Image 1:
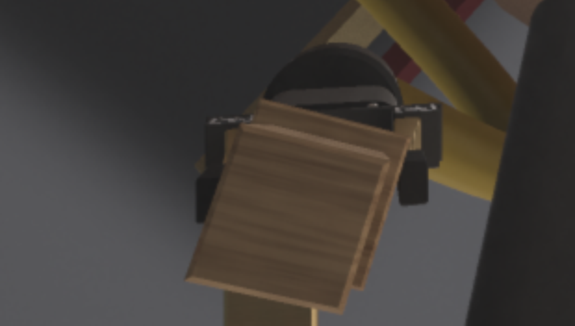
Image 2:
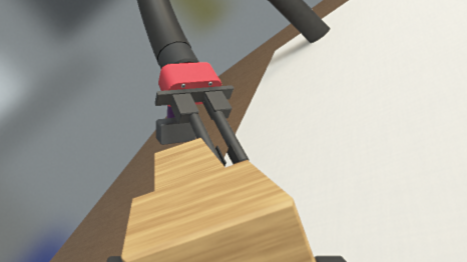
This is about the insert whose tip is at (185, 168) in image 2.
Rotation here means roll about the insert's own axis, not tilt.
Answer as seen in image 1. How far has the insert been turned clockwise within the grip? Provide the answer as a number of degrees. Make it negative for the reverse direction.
18

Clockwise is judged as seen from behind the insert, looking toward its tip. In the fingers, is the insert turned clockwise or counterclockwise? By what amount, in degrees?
18 degrees counterclockwise

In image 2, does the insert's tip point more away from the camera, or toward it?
away

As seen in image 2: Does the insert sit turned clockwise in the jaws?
no
